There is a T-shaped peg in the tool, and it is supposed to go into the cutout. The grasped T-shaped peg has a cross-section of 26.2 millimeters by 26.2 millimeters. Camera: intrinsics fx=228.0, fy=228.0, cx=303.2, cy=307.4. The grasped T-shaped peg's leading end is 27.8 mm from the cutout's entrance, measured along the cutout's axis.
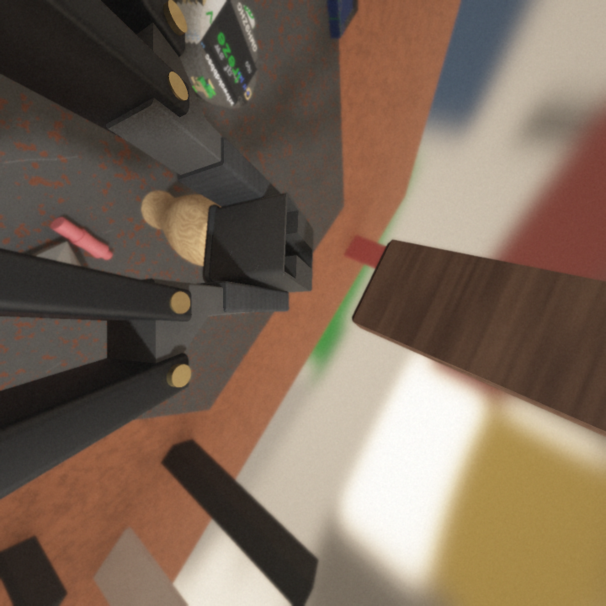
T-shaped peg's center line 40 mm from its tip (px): (533, 347)

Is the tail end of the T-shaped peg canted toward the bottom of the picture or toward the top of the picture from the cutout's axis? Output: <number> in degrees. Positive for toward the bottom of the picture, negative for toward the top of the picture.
+19
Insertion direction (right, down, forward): [-0.93, 0.02, 0.36]

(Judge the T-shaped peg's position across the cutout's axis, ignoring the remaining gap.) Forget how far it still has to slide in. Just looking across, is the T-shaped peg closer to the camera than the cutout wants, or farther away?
closer

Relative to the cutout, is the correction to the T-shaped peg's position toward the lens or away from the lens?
Away from the lens
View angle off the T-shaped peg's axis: 73°
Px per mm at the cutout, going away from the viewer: 0.9

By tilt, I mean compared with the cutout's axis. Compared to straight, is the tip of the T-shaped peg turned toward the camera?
No

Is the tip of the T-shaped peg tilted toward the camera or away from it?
away
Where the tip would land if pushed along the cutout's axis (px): (299, 297)

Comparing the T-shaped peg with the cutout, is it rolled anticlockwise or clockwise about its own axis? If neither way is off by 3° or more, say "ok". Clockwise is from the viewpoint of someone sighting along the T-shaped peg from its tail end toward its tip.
Clockwise

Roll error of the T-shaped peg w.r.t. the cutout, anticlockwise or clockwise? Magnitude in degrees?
Clockwise, 7°
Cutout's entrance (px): (300, 247)
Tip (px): (376, 294)
